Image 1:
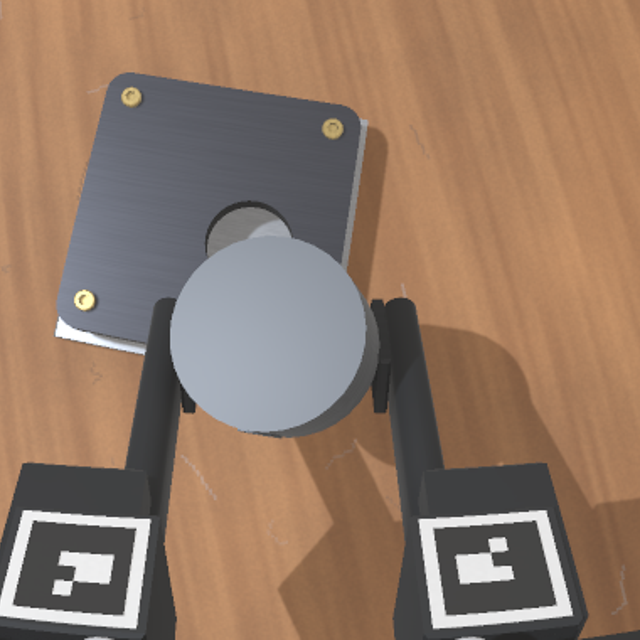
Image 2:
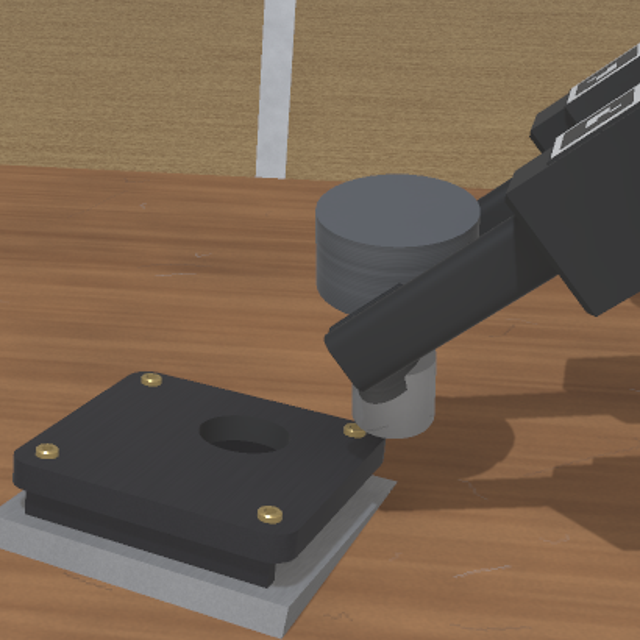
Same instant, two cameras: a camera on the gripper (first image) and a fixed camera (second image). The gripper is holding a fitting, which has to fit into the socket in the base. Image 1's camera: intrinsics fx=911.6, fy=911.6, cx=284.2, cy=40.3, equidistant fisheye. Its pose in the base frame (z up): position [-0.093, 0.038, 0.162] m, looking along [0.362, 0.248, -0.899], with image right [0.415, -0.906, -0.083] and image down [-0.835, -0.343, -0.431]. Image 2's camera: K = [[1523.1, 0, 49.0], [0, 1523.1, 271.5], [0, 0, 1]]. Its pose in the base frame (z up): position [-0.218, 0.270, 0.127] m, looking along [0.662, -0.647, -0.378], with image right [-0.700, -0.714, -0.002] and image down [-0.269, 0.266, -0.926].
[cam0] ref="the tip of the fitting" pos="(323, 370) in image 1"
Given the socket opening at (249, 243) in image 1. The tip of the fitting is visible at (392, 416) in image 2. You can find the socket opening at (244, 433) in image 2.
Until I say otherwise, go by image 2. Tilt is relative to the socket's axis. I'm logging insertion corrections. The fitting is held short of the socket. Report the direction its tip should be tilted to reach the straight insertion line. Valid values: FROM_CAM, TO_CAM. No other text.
TO_CAM

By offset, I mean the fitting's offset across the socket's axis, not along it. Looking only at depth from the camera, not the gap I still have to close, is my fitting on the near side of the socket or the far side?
It's on the far side.

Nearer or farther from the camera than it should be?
farther

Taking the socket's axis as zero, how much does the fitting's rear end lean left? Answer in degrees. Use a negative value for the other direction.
5

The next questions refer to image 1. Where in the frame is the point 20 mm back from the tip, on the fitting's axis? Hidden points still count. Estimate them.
(300, 355)

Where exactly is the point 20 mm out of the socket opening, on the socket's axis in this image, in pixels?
(244, 218)

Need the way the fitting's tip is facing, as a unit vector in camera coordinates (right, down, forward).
[0.22, 0.46, 0.86]

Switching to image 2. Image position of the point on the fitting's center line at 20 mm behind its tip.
(394, 323)

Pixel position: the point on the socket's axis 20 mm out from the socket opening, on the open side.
(253, 331)

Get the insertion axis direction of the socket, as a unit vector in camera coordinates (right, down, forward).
[-0.04, 0.95, 0.31]

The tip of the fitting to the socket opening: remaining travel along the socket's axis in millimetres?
3 mm

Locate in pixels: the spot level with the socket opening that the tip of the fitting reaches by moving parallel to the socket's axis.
(391, 430)

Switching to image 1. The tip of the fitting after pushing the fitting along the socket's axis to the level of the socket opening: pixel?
(322, 371)

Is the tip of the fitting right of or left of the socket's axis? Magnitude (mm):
Right, 14 mm

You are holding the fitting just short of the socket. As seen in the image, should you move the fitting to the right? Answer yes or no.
No
